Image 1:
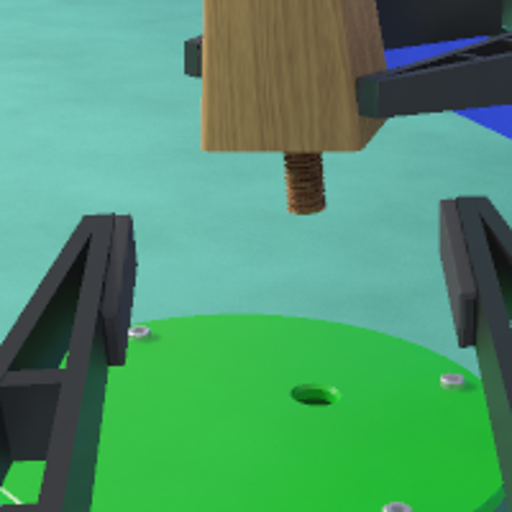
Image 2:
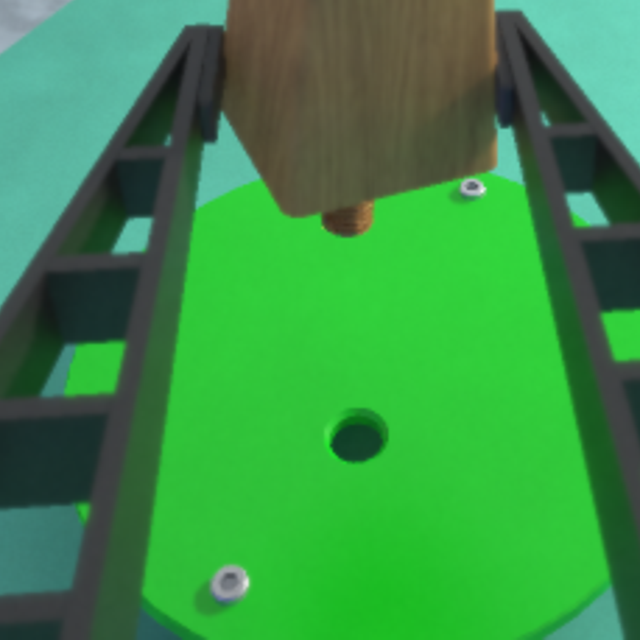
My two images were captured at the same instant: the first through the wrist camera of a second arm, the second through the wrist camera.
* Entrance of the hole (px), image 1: [315, 394]
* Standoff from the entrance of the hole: 42 mm
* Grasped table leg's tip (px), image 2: [346, 221]

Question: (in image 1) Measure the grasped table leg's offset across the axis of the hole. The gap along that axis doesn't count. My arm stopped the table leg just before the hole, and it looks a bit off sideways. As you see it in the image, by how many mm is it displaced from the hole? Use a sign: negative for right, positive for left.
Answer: +4 mm

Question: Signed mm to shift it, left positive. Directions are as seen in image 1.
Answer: -4 mm
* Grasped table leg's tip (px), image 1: [307, 209]
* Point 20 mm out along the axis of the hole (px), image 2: [350, 352]
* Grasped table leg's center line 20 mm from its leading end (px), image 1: [299, 111]
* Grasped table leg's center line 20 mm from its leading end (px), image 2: [353, 107]
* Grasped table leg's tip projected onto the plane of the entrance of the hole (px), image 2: [357, 406]

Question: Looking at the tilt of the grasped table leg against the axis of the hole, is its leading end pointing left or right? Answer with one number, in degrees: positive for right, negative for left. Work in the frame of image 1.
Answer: 7

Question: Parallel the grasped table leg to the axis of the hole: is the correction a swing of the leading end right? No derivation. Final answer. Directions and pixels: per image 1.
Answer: No
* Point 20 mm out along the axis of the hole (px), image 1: [320, 305]
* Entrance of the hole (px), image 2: [356, 435]

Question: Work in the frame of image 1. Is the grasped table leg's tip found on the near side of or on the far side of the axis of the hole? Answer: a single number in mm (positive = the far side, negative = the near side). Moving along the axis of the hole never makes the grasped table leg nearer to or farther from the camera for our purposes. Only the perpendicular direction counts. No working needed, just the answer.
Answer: -4

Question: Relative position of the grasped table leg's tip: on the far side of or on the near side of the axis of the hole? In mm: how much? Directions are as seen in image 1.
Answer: 4 mm to the near side
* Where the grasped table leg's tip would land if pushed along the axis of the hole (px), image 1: [297, 402]

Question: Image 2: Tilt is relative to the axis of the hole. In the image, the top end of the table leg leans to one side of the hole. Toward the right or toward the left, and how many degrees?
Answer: Toward the right, 5°

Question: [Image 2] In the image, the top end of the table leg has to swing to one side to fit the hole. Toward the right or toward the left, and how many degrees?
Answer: Toward the left, 5°
